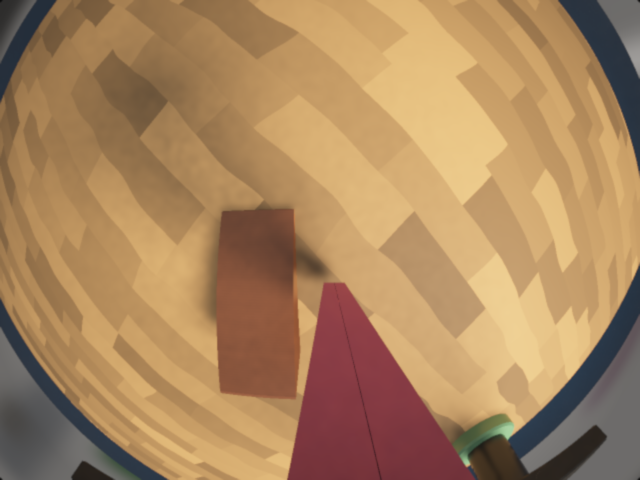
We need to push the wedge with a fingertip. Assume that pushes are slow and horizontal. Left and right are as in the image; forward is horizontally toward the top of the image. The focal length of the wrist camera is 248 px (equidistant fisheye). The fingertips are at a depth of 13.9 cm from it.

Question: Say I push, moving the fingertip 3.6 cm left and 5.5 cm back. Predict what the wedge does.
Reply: It slides, and turns clockwise by about 20° (seen from above).

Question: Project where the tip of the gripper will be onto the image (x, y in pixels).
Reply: [277, 362]

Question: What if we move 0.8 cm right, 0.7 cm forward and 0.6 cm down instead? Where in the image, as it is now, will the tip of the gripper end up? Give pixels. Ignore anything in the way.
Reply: [346, 273]

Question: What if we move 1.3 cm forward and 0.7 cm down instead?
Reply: [333, 263]
